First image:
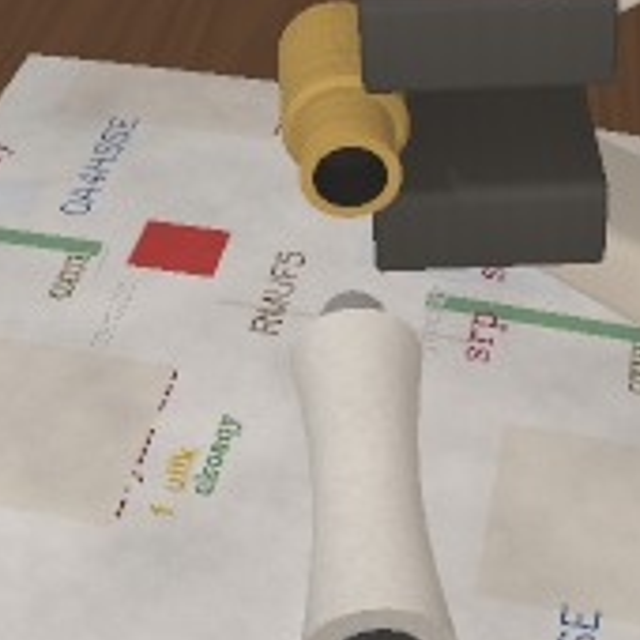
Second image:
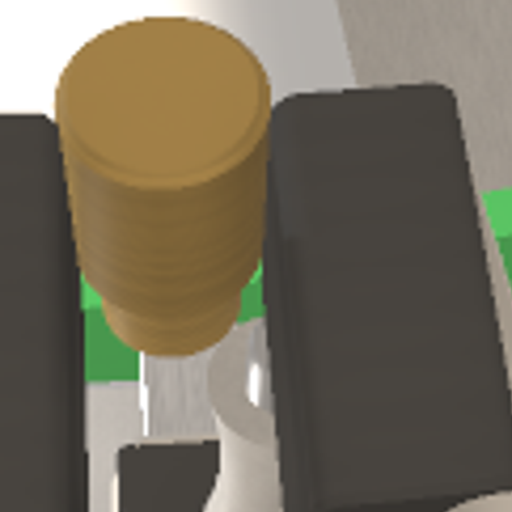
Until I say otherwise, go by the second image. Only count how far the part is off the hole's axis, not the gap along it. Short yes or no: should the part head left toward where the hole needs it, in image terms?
Yes
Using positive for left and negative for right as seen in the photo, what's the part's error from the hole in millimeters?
-8.6 mm
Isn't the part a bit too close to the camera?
No
